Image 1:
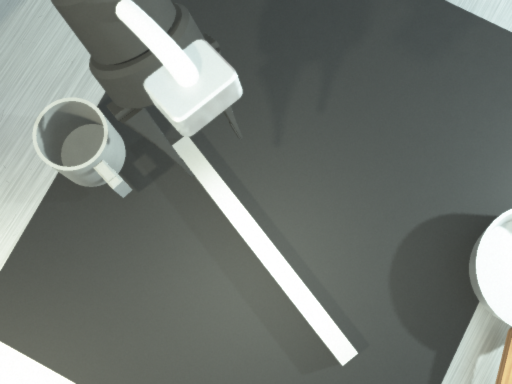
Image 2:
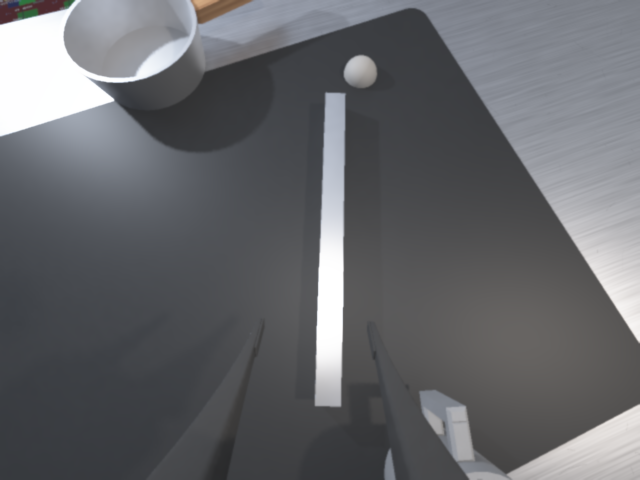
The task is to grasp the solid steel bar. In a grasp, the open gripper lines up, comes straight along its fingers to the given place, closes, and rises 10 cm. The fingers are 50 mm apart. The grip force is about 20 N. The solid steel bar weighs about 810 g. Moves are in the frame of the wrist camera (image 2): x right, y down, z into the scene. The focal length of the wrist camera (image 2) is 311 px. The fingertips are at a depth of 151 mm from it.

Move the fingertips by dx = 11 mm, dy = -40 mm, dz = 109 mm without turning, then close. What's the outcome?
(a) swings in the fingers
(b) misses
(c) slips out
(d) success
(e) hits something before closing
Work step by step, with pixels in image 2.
Open fingertips: (300, 240) and (360, 241)
Their height above the table: 19 mm
Way in: clear.
The fingers overlap it by 3 mm from their tips.
Width at the pads: 18 mm
Once gripped, the pads press on it head-on.
Weight: about 810 g
Center of mass: (331, 231)
The pads can hold that.
Answer: d

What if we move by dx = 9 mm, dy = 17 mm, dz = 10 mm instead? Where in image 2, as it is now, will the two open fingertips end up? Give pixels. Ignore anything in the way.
(284, 349) and (380, 352)

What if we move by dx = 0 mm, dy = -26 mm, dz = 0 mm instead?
(264, 268) and (367, 271)

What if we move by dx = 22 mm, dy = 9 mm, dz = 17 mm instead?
(310, 329) and (402, 332)

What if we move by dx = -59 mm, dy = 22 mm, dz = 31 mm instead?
(173, 345) and (258, 348)

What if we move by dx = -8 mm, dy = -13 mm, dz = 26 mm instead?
(258, 287) and (345, 290)

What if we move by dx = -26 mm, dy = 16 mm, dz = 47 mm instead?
(236, 327) and (315, 329)

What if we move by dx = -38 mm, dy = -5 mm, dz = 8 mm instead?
(192, 308) and (290, 311)

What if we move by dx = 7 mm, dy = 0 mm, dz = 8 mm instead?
(281, 318) and (378, 320)
